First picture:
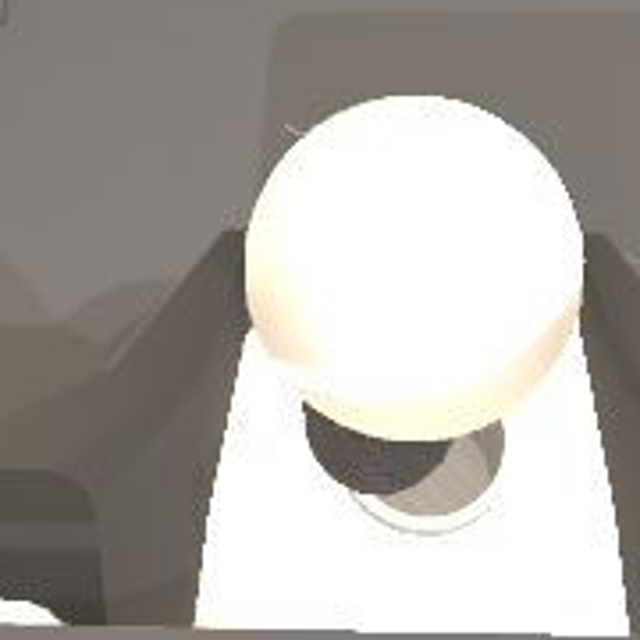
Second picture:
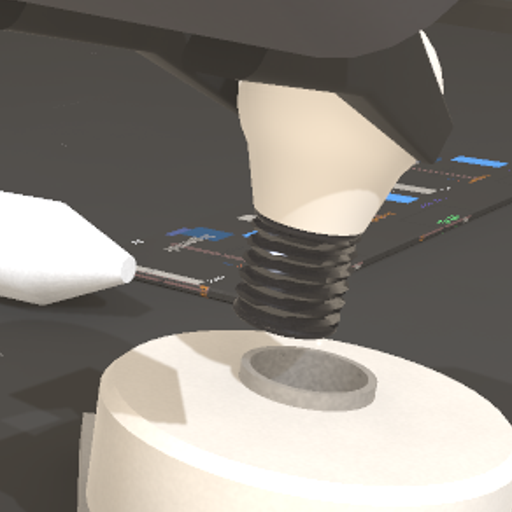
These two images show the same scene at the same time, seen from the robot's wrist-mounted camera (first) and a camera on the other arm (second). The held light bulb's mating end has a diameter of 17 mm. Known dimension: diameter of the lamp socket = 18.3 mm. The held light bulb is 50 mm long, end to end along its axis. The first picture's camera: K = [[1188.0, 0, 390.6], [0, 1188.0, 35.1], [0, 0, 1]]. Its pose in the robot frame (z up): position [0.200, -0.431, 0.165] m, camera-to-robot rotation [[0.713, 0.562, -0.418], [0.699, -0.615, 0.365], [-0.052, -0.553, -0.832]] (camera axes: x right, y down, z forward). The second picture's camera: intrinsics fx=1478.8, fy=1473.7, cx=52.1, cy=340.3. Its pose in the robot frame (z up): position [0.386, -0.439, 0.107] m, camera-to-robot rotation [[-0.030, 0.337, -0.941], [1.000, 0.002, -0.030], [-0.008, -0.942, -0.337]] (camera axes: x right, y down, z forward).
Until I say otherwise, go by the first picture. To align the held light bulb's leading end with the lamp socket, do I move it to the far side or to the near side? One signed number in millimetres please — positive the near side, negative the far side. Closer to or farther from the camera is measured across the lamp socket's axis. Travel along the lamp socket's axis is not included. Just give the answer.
-1.4
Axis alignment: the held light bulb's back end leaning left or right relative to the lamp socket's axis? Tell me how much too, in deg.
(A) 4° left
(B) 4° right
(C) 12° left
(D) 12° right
B
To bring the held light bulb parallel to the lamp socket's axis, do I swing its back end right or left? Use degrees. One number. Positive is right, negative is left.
-4
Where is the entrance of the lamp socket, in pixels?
[425, 435]
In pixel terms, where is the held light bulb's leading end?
[377, 420]
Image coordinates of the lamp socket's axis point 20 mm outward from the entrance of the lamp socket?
[436, 365]
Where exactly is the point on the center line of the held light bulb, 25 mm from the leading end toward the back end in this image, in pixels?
[401, 318]
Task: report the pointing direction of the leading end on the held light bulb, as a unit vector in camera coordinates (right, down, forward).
[-0.10, 0.63, 0.77]
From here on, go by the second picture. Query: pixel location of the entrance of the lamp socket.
[308, 369]
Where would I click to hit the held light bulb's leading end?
[283, 319]
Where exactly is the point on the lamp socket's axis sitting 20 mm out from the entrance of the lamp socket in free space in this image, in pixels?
[331, 245]
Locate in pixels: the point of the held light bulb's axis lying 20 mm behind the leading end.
[314, 197]
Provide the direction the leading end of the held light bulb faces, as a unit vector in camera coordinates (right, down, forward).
[-0.17, 0.91, 0.37]
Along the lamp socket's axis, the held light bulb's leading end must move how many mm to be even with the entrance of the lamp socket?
6.5 mm
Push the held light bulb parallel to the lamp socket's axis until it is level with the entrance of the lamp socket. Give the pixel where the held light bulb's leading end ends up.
[277, 358]
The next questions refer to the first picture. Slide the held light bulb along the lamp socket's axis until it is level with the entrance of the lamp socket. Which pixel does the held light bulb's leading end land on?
[376, 441]
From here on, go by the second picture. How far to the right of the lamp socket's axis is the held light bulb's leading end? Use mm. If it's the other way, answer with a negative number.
-5.1
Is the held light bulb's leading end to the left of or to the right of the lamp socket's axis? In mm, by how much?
5.1 mm left
